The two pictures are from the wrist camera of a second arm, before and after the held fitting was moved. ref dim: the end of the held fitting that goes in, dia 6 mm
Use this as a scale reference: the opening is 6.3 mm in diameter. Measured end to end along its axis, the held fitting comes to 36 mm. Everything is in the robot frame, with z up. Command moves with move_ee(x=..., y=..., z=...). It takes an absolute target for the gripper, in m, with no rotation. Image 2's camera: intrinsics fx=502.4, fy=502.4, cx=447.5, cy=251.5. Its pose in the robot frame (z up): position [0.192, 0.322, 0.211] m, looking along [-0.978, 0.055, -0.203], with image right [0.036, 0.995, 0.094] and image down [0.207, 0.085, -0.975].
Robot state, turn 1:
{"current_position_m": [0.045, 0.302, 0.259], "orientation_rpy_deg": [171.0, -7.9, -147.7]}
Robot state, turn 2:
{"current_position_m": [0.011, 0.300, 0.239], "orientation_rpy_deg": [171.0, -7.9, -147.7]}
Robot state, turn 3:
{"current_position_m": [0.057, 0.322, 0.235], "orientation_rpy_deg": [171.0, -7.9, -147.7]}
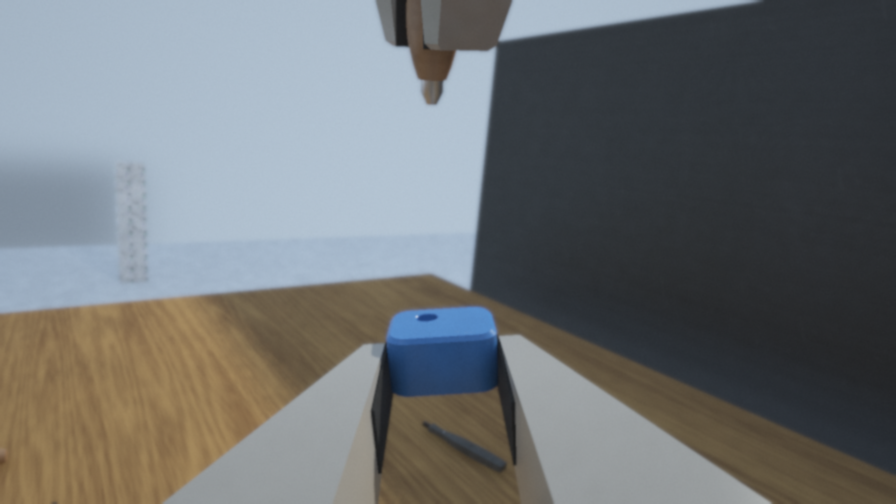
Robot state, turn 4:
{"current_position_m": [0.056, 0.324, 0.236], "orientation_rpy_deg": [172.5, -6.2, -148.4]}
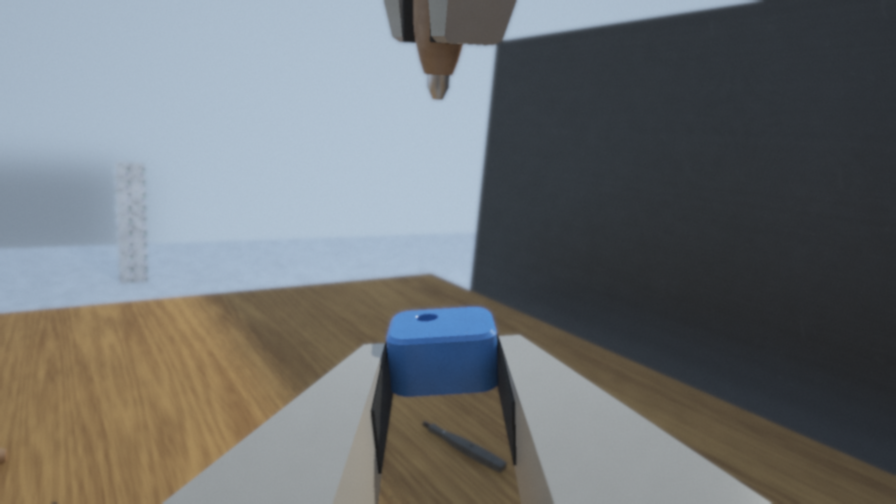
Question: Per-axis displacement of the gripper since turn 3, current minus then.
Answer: [-0.001, 0.002, 0.001]

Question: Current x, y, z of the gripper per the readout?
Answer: [0.056, 0.324, 0.236]

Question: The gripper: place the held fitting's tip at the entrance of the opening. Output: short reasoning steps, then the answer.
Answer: Now at [0.056, 0.324, 0.236]
Move by [-0.002, 0.002, -0.061]
x: 0.056 - 0.002 = 0.054
y: 0.324 + 0.002 = 0.326
z: 0.236 - 0.061 = 0.175
Answer: move_ee(x=0.054, y=0.326, z=0.175)
